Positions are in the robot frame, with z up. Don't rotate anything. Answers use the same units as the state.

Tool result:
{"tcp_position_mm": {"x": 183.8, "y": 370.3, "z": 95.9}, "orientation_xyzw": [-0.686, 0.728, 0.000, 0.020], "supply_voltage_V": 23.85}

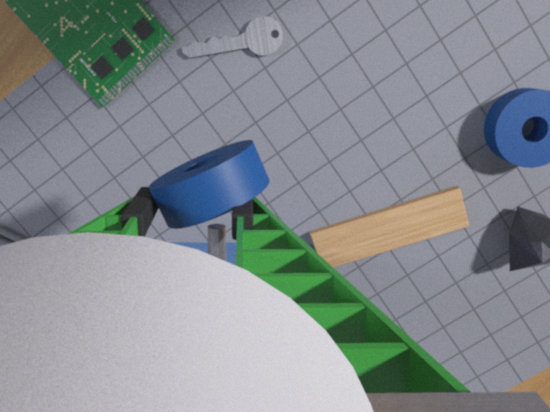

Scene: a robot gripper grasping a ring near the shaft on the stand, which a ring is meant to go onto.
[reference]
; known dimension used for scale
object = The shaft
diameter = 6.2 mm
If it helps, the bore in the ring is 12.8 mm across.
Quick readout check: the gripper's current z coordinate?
95.9
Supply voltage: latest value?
23.85 V
